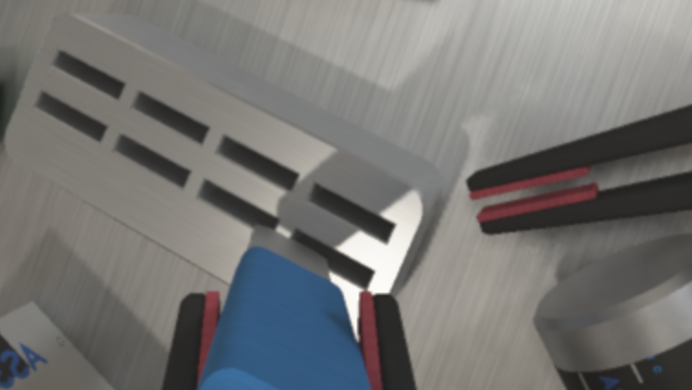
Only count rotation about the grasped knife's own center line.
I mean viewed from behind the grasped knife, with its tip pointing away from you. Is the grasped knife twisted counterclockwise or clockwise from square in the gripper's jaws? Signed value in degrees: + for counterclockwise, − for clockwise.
-26
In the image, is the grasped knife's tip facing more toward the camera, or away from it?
Away
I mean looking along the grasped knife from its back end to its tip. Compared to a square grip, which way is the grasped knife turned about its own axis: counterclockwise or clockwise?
Clockwise
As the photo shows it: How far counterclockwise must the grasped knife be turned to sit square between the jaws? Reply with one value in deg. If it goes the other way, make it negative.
26
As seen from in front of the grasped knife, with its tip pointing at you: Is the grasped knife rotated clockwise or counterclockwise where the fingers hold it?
Counterclockwise
